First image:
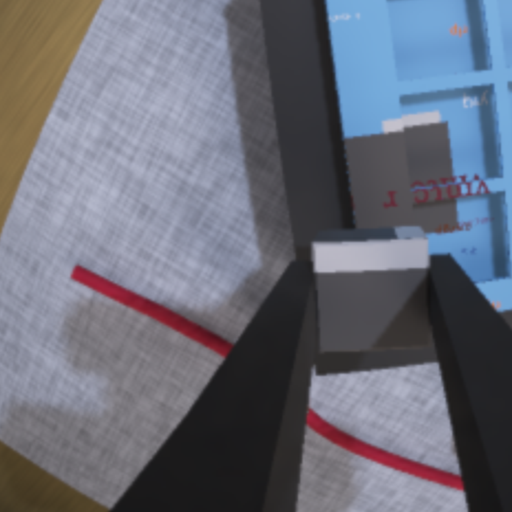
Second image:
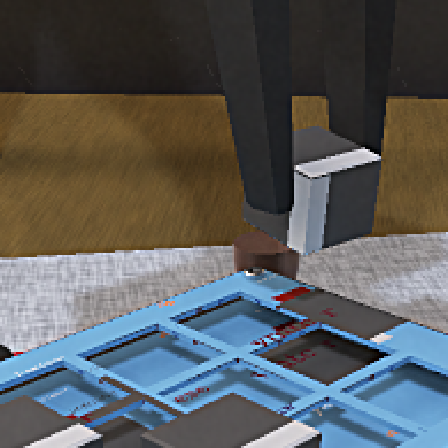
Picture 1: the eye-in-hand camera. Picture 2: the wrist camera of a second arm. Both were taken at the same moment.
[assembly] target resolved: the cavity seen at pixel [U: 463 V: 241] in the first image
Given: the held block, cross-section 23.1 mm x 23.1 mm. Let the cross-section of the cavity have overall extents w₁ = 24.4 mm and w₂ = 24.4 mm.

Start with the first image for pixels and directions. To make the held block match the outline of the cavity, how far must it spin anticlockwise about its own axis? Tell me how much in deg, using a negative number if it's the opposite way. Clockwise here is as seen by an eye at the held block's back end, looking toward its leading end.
5
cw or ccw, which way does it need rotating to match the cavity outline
ccw
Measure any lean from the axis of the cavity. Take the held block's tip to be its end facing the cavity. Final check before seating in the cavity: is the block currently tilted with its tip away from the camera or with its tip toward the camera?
It is tilted with its tip 8° away from the camera.
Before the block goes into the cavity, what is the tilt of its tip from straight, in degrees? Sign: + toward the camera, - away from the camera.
-8°
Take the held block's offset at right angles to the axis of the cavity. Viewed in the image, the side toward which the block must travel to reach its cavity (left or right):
Right
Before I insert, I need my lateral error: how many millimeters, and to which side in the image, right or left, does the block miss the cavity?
24 mm, left
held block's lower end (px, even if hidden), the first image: [371, 276]
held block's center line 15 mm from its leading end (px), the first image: [372, 291]
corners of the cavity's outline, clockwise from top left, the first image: [412, 203], [504, 190], [511, 277], [421, 291]
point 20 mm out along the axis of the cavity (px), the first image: [477, 266]
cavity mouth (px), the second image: [238, 318]
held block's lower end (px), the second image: [306, 228]
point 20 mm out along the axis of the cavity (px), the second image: [236, 239]
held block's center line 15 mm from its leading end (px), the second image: [312, 171]
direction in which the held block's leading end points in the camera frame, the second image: [-0.10, 0.79, 0.60]
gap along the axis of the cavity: 0.017 m
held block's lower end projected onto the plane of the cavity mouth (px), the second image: [306, 290]
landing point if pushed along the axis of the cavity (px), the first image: [370, 254]
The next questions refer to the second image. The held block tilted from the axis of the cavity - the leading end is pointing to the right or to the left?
left
